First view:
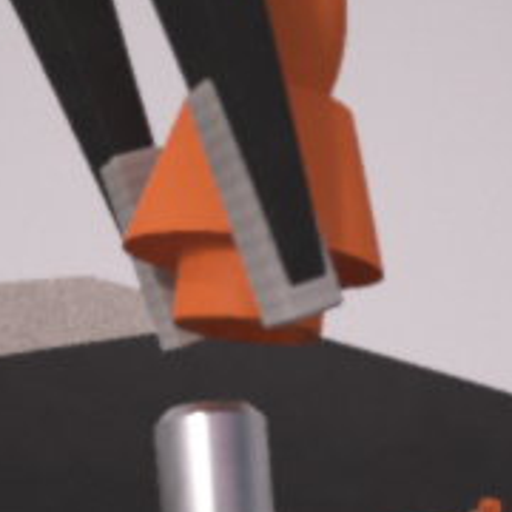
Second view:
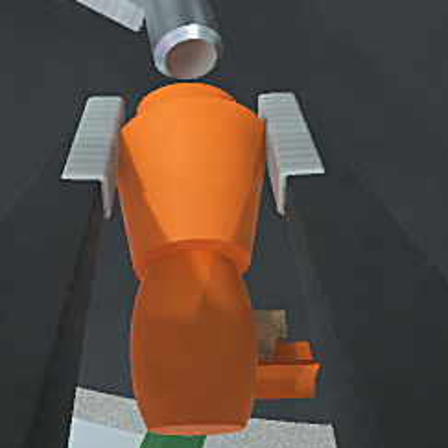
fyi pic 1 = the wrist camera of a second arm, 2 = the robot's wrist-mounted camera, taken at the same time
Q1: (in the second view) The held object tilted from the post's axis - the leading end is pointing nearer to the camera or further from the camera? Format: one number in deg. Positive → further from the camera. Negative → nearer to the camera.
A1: -6
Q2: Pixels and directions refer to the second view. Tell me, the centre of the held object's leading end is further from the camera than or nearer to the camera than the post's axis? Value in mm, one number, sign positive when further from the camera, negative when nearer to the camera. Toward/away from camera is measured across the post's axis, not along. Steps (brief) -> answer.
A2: The second view: leading end at (188, 114), post at (190, 59)
The first view: leading end at (246, 332), post at (208, 409)
Let g be the gap along the axis, d the offset away from the second view's camera, and s the offset to the right in the second view
s ≈ -3.6 mm
In the second view it looks 10.7 mm out along the axis: 0.67 g + 0.74 d + 0.02 s = 10.7
In the first view it looks 10.3 mm out along the axis: 0.98 g - 0.11 d - 0.15 s = 10.3
Solving: g = 10.5 mm, d = 5.0 mm
Answer: 5.0
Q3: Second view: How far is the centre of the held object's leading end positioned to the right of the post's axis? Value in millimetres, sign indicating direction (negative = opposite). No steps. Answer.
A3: -3.6
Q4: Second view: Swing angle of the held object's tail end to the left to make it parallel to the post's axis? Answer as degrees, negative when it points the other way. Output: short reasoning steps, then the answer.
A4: Leading end at (188, 114)
50 mm back along its center line: (194, 355)
If it were straight, that would be at (249, 336)
The difference has a component of 60.5 px to the left
At about 6.32 px/mm, that's 60.5 / 6.32 = 9.6 mm
Its tail end leans asin(9.6 / 50) = 11° that way, so its leading end points to the right
Answer: -11
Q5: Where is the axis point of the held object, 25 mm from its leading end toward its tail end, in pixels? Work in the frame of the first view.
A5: (264, 163)
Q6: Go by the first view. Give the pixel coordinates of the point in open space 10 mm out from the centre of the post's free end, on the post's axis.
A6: (202, 339)
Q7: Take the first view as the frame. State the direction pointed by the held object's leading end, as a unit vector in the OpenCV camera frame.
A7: [-0.11, 0.99, -0.07]
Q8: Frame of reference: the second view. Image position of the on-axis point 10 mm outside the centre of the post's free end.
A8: (200, 91)
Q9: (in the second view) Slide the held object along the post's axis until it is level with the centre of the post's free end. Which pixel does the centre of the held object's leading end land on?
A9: (179, 80)
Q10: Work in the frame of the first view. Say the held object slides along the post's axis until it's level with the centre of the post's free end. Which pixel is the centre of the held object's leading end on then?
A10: (253, 405)
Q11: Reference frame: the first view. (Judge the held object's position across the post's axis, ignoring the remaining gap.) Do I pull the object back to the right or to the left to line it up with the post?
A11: left
